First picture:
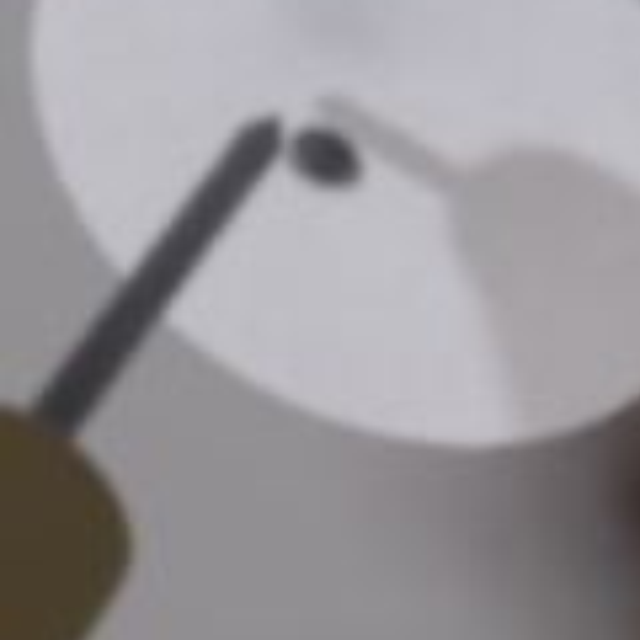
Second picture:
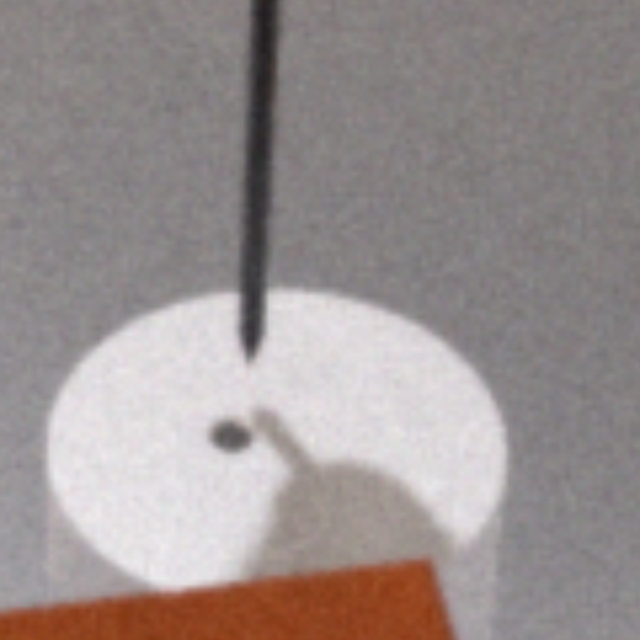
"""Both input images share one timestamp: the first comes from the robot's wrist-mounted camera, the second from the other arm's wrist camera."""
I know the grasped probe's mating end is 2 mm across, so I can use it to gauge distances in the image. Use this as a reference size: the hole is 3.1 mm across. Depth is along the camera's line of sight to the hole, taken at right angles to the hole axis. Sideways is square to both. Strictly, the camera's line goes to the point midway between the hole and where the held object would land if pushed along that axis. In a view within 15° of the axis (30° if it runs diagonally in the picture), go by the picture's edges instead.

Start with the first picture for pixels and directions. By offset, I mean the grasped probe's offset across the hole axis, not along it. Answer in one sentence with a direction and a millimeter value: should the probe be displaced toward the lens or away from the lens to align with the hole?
It should be displaced 3 mm away from the lens.
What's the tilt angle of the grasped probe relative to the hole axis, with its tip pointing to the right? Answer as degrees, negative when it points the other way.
1
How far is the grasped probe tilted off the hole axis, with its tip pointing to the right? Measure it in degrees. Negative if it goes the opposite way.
1
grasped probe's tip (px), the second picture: [250, 365]
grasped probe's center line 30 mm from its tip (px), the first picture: [65, 403]
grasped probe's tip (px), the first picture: [278, 116]
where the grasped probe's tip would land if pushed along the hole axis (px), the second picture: [249, 398]
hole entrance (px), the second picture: [231, 434]
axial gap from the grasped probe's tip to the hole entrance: 3 mm
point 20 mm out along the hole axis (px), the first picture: [208, 354]
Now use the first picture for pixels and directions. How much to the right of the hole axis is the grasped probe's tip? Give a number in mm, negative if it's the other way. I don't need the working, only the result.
-3
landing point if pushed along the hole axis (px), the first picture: [297, 87]
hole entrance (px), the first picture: [324, 161]
